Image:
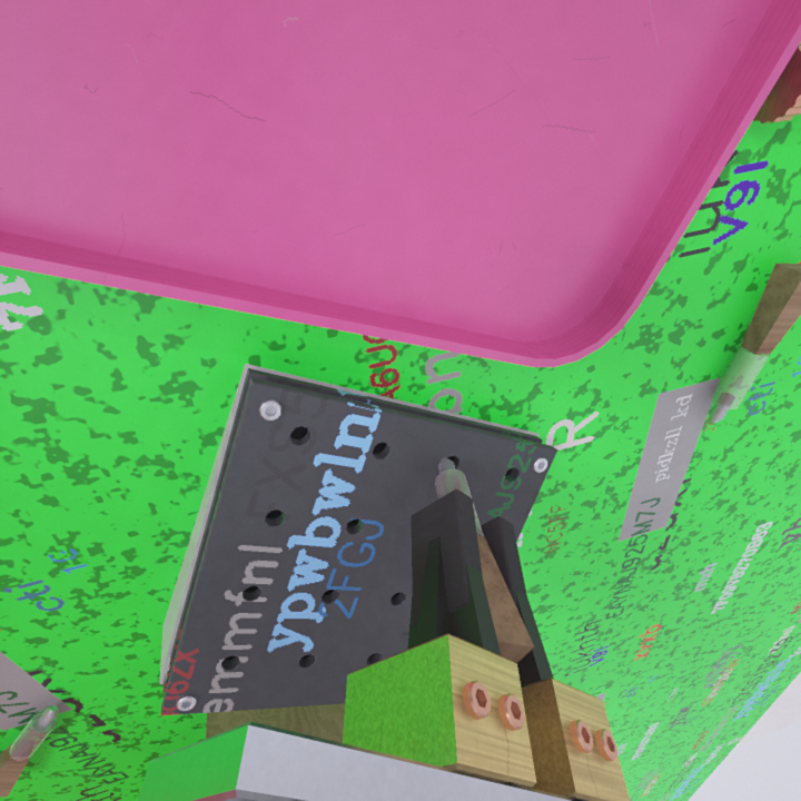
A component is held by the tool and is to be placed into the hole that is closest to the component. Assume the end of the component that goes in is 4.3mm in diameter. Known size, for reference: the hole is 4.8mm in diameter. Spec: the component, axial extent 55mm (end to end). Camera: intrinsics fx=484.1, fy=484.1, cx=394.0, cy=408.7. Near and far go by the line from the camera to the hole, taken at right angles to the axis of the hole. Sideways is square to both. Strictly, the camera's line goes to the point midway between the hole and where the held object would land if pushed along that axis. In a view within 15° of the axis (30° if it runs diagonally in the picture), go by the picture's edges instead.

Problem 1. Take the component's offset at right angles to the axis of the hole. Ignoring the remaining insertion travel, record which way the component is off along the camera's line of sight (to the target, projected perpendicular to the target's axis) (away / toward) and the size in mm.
Toward, 3.0 mm

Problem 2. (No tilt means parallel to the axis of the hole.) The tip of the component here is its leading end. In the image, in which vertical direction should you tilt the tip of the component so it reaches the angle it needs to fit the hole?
Down
